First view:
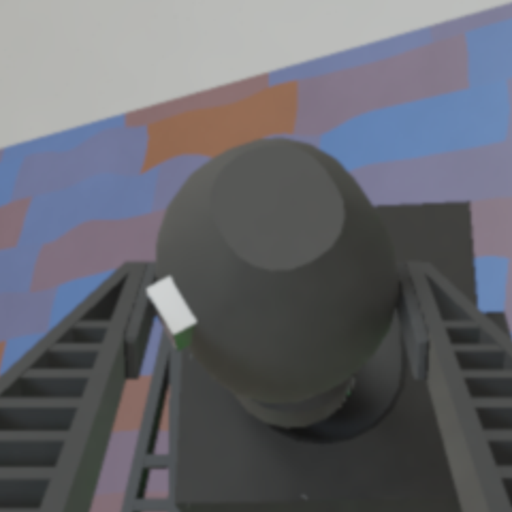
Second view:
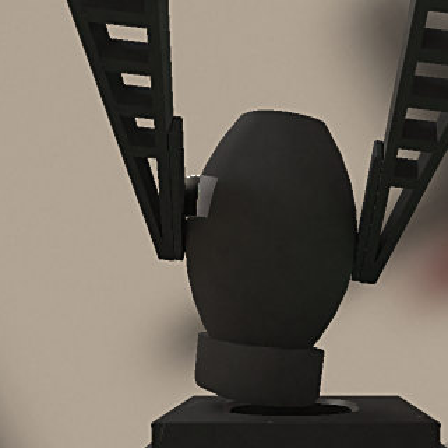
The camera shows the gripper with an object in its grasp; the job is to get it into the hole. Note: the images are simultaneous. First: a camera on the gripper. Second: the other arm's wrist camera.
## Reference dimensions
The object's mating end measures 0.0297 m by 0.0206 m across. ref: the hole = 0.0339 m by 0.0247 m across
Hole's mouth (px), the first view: [323, 336]
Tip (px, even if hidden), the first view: [276, 341]
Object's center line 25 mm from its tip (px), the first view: [276, 285]
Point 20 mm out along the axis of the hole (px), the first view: [312, 285]
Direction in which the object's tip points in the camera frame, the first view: [-0.02, 0.38, 0.93]
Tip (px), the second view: [254, 392]
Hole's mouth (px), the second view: [290, 405]
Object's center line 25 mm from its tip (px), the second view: [268, 265]
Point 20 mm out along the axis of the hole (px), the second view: [290, 305]
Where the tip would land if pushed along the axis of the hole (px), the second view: [254, 406]
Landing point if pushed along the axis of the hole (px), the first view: [278, 348]
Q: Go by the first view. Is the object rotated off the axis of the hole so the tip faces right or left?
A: Left
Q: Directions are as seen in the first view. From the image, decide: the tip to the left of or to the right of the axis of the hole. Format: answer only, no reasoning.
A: Left
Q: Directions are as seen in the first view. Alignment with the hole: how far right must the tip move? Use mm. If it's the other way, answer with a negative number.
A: 7.4
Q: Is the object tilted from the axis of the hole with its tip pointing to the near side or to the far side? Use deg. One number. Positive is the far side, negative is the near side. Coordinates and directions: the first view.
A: 5
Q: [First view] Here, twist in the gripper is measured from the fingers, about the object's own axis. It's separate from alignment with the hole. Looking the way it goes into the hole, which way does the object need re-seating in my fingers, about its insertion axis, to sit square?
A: Clockwise
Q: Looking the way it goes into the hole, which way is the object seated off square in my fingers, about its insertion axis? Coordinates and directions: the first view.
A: Counterclockwise
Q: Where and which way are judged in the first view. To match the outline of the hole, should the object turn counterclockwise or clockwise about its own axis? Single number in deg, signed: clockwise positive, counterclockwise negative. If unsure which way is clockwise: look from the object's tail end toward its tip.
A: 31
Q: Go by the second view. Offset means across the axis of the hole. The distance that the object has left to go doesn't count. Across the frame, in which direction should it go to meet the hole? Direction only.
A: right
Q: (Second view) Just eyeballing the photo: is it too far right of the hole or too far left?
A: It's too far left.
